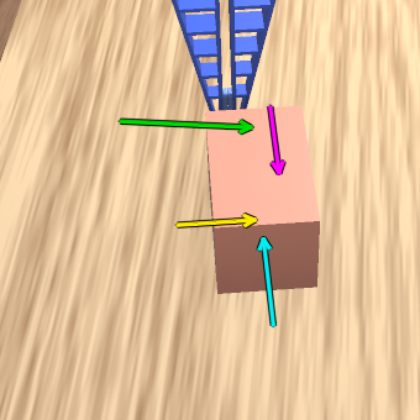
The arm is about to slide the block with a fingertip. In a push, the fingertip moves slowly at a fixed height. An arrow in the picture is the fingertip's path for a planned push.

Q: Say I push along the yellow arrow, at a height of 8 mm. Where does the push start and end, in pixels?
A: From [178, 224] to [254, 219]

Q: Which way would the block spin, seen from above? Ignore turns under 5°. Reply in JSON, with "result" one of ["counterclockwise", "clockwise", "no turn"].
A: {"result": "no turn"}
